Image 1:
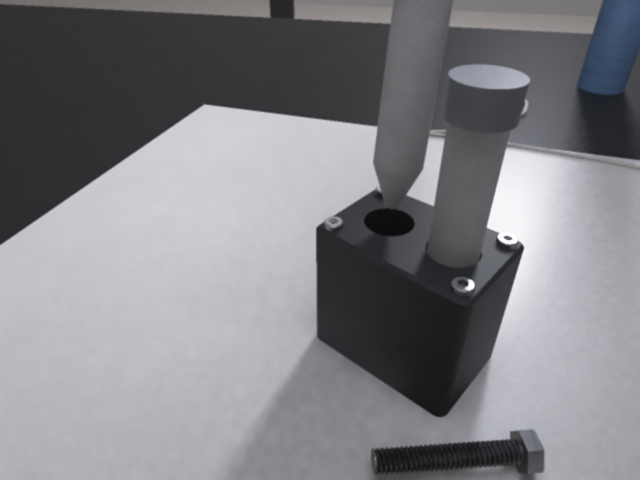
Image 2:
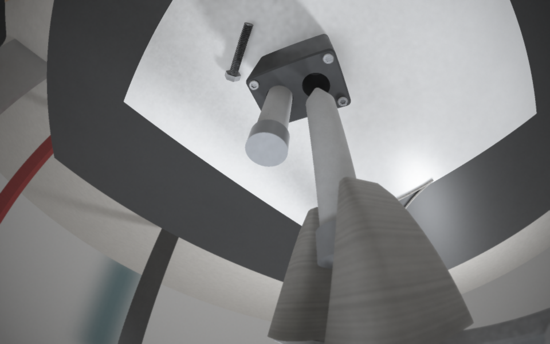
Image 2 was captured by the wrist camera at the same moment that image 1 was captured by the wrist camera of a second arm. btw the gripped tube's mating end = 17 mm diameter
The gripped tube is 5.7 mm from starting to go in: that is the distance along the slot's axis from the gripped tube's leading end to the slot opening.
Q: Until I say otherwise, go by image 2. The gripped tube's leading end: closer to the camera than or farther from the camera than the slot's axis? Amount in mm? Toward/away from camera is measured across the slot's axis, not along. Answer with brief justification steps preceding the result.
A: Image 2: tip at [317, 90], slot at [316, 85]
Image 1: tip at [391, 206], slot at [389, 221]
Let g be the gap along the axis, d the offset away from image 2's camera, and s the offset to the right in image 2
s ≈ 0.5 mm
In image 2 it looks 3.0 mm out along the axis: 0.38 g + 0.92 d = 3.0
In image 1 it looks 5.4 mm out along the axis: 0.83 g + 0.37 d + 0.41 s = 5.4
Solving: g = 5.9 mm, d = 0.8 mm
=> 0.8 mm farther

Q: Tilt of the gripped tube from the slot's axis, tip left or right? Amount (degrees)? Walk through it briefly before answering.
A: Tip at [317, 90]
50 mm back along its center line: [329, 147]
If it were straight, that would be at [319, 135]
The difference has a component of 9.6 px right
At about 2.2 px/mm, that's 9.6 / 2.2 = 4.4 mm
Its rear end leans asin(4.4 / 50) = 5° that way, so its tip points left
=> 5° left

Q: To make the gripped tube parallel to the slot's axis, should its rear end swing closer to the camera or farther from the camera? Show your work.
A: Tip at [317, 90]
50 mm back along its center line: [329, 147]
If it were straight, that would be at [319, 135]
The difference has a component of 12.8 px farther from the camera
At about 1.79 px/mm, that's 12.8 / 1.79 = 7.2 mm
Its rear end leans asin(7.2 / 50) = 8° that way, so its tip points closer to the camera
=> Closer
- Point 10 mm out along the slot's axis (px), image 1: [391, 197]
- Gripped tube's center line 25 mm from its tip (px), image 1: [402, 136]
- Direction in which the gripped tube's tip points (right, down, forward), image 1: [-0.07, 0.89, 0.46]
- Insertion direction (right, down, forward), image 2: [0.13, -0.69, 0.72]
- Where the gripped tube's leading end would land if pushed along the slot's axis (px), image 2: [317, 87]
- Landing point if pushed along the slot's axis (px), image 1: [390, 220]
